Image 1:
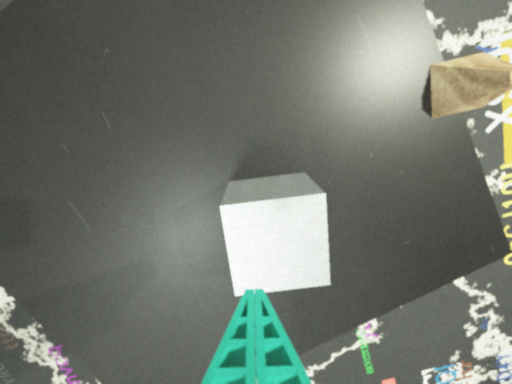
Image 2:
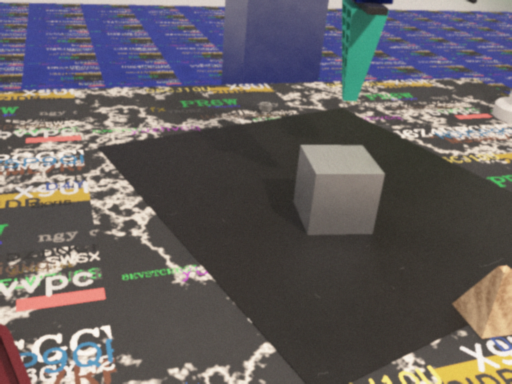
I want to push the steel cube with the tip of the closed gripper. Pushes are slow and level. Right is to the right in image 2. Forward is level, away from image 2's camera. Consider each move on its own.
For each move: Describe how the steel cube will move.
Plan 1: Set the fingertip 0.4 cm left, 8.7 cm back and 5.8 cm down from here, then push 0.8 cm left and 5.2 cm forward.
It slides, and turns clockwise by about 10° (seen from above).
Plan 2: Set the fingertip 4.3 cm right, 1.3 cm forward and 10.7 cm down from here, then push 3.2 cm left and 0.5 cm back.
It slides, and turns counterclockwise by about 10° (seen from above).
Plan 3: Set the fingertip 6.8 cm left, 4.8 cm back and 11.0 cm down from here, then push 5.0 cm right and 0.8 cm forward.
It slides, and turns counterclockwise by about 10° (seen from above).
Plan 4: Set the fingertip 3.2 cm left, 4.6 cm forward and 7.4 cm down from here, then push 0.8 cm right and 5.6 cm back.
It slides, and turns counterclockwise by about 20° (seen from above).
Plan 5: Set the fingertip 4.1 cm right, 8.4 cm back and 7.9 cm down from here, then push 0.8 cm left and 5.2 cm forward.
It slides, and turns counterclockwise by about 15° (seen from above).
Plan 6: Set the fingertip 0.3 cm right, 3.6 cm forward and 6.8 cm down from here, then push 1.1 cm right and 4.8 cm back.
It slides, and turns clockwise by about 25° (seen from above).
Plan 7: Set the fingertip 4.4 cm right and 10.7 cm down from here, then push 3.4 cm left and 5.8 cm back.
It slides, and turns clockwise by about 30° (seen from above).
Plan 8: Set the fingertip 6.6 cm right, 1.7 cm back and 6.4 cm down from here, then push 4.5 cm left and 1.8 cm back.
It slides, and turns clockwise by about 20° (seen from above).
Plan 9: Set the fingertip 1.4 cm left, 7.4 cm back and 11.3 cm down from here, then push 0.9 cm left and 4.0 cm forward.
It slides, and turns clockwise by about 25° (seen from above).
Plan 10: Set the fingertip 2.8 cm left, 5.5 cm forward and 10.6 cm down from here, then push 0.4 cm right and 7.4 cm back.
It slides, and turns counterclockwise by about 35° (seen from above).
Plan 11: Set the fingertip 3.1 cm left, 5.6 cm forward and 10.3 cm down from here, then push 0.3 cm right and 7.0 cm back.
It slides, and turns counterclockwise by about 35° (seen from above).
